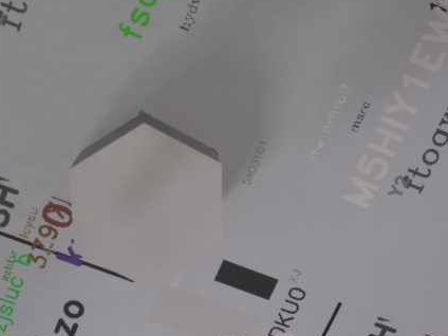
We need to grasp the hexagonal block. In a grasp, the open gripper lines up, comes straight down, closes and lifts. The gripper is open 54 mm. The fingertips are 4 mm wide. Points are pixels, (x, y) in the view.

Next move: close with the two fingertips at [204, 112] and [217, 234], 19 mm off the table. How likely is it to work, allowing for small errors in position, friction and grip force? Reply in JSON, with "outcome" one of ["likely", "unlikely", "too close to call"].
{"outcome": "too close to call"}
